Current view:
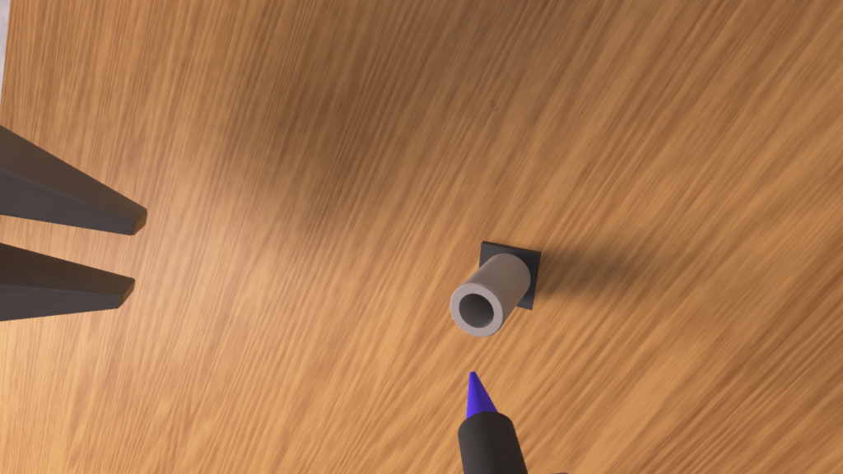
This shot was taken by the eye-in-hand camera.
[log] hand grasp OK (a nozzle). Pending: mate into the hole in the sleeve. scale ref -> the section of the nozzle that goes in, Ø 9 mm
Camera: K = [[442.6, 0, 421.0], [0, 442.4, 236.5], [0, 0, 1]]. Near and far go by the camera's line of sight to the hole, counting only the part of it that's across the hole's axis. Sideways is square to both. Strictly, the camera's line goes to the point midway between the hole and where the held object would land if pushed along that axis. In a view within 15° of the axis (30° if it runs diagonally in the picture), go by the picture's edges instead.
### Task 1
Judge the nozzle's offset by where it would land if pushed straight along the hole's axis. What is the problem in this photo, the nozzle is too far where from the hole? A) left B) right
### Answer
B

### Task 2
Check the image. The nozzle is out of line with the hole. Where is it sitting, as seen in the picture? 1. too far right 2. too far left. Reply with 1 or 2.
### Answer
1

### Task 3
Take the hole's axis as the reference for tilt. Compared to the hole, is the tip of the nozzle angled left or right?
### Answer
Left.

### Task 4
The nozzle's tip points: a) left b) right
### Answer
a

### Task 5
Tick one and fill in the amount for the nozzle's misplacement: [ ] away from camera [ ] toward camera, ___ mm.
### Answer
Away from camera, 8.9 mm

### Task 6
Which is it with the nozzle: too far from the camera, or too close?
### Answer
Too far from the camera, 8.9 mm.
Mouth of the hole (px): x=476, y=310
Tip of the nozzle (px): x=472, y=374
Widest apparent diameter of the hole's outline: 38 px
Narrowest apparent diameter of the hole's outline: 31 px
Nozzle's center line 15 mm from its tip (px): x=483, y=420
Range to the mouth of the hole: 12.5 cm
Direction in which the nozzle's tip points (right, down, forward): [-0.06, -0.43, 0.90]
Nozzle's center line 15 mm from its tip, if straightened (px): x=449, y=407
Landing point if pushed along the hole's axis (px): x=486, y=353
